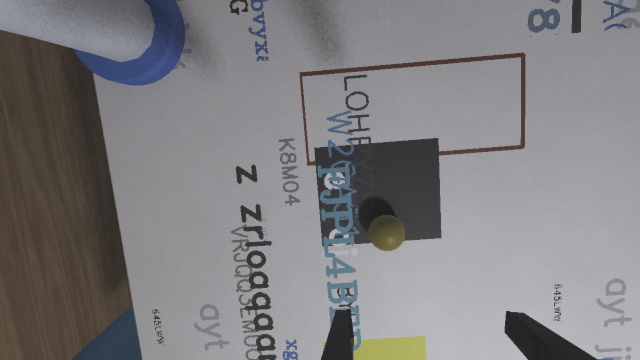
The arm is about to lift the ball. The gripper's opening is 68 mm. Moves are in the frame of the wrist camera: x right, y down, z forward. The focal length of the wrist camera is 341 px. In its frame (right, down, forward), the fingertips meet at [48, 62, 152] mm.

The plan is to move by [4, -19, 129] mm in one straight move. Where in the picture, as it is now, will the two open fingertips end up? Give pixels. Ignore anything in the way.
[340, 231] and [423, 232]

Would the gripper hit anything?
No

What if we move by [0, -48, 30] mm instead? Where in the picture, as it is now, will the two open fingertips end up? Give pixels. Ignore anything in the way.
[345, 206] and [474, 206]

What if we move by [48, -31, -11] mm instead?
[467, 255] and [635, 257]
